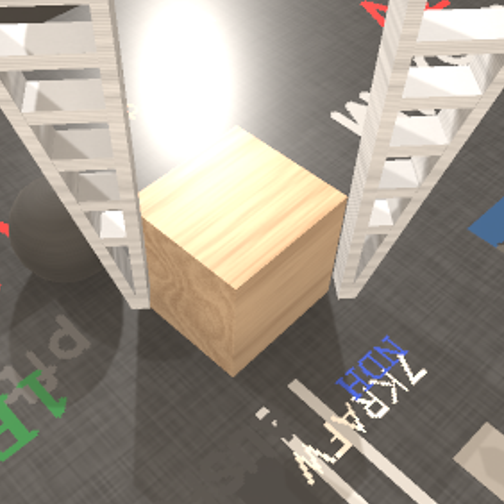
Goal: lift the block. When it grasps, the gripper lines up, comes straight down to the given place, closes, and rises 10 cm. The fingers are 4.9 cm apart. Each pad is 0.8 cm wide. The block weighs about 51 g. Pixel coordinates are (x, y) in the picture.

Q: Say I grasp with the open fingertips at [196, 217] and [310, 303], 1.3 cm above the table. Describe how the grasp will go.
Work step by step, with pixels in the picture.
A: Way in: clear.
The fingers overlap it by 3.1 cm from their tips.
Width at the pads: 4.1 cm
Once gripped, the pads press on it head-on.
Weight: about 51 g
Center of mass: [234, 250], 0.7 cm horizontally from the middle of where it's gripped
The pads can hold that.
Answer: It's held firmly, and lifts cleanly.
